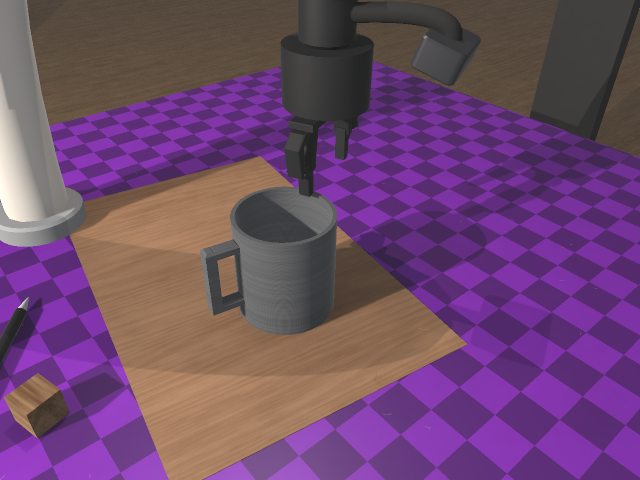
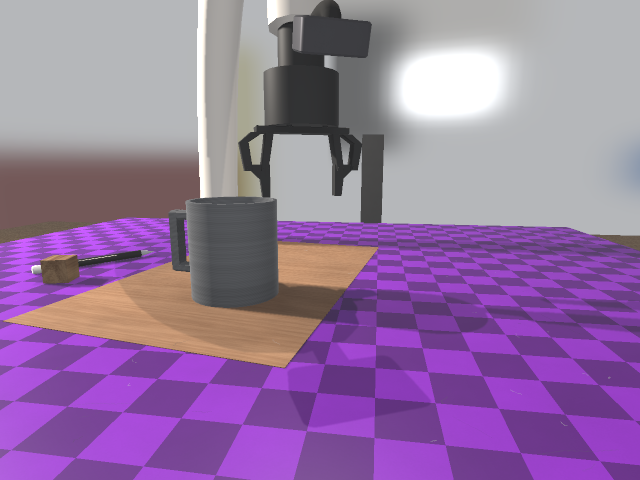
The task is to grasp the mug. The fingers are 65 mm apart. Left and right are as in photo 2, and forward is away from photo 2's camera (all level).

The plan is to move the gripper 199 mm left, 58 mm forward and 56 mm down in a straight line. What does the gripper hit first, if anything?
The mug
